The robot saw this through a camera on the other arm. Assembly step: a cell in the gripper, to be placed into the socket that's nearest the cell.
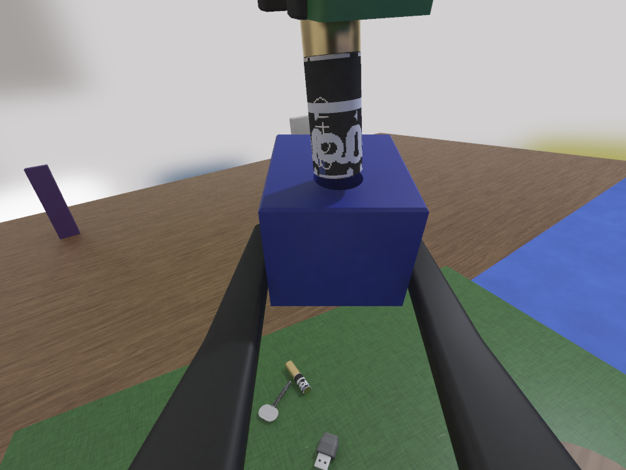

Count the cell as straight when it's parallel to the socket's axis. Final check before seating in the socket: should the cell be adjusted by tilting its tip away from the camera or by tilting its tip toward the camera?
It should be adjusted by tilting its tip 10° away from the camera.

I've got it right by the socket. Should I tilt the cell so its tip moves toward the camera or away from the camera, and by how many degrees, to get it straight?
Tip away from the camera, 10°

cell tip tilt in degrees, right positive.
6

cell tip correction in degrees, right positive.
-6

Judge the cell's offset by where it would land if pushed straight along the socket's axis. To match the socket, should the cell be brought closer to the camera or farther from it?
Farther

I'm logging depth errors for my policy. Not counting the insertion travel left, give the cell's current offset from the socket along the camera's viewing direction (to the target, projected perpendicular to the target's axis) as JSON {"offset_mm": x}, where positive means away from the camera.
{"offset_mm": -3.2}

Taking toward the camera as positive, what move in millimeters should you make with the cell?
-3.2 mm
